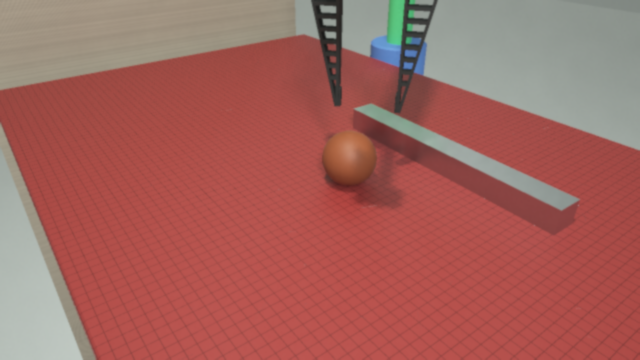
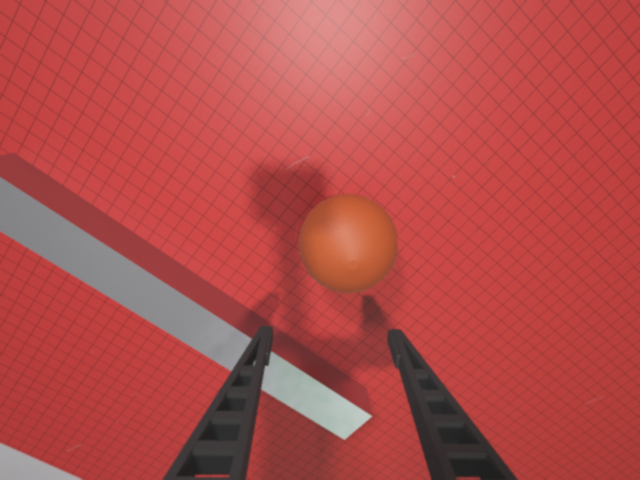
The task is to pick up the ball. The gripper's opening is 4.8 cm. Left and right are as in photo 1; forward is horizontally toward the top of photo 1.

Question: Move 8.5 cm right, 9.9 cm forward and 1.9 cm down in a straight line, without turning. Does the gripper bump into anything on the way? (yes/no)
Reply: no
